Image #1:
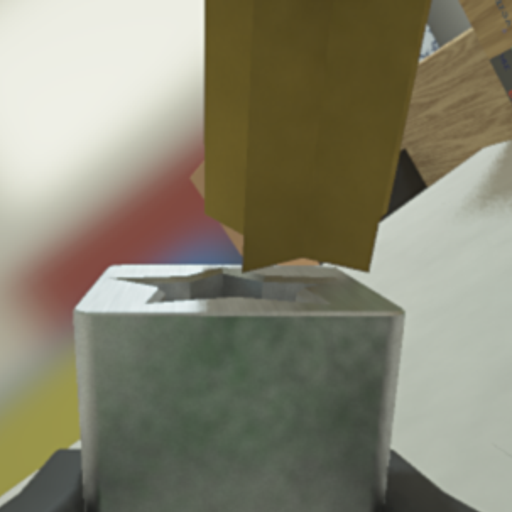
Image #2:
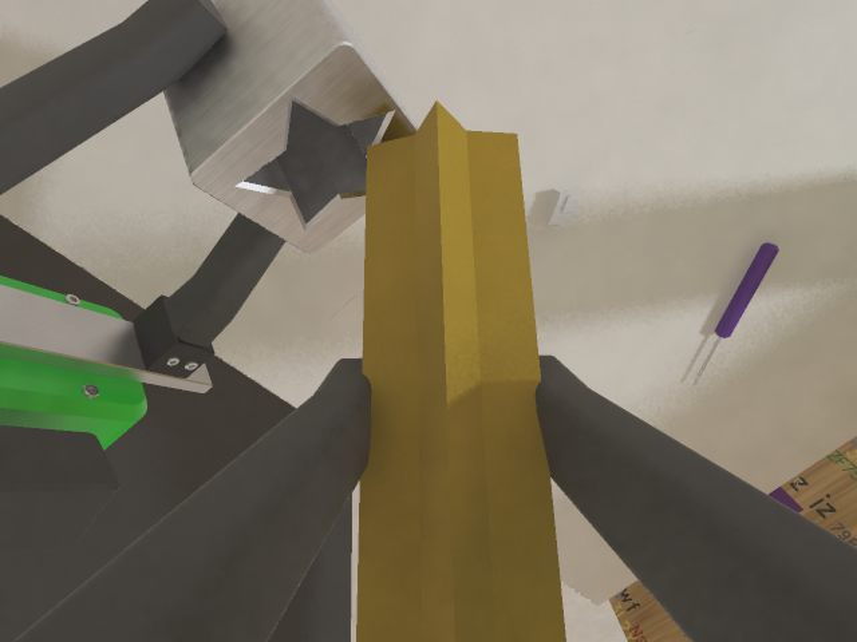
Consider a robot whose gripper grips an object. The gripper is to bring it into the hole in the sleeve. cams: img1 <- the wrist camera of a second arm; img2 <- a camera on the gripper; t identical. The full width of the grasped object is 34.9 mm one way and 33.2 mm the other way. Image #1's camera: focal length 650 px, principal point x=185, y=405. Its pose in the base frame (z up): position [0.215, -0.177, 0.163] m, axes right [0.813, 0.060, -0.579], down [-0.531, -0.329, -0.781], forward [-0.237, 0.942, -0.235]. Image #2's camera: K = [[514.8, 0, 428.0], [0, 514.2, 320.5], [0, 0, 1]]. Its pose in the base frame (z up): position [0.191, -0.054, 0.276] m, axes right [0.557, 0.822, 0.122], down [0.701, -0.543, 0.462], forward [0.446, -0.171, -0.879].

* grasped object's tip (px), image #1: x=297, y=228
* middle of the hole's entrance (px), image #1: x=229, y=284
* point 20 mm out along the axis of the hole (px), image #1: x=232, y=145
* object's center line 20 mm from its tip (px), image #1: x=309, y=119
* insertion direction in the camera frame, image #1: [0.00, 0.94, 0.33]
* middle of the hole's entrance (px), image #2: x=325, y=167
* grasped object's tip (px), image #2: x=443, y=155
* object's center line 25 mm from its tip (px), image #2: x=446, y=247
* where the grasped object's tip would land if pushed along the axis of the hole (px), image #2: x=431, y=138
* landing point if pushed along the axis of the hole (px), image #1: x=295, y=264

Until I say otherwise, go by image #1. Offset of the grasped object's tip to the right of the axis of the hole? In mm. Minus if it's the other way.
11.1

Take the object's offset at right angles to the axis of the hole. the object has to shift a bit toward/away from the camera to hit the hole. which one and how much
toward, 25.0 mm

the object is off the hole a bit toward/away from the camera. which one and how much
away, 25.0 mm

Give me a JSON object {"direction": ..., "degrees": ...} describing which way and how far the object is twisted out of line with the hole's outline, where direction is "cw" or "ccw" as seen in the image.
{"direction": "cw", "degrees": 2}

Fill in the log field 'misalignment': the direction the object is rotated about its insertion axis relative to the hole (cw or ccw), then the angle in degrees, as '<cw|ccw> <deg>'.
cw 2

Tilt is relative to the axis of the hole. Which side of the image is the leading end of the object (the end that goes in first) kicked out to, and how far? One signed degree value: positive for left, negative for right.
2°

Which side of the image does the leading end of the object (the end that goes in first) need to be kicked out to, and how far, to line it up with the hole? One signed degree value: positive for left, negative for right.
-2°

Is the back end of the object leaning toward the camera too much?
Yes

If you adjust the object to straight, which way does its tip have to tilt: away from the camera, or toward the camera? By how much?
Toward the camera, 26 degrees

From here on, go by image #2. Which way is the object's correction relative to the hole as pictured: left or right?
Left

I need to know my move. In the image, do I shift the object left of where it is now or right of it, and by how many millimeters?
Left of it, 25.5 mm

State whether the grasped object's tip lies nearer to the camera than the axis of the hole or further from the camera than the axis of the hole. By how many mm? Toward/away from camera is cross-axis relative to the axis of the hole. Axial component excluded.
further, 10.1 mm

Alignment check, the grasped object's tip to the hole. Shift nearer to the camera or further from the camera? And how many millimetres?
nearer, 10.1 mm
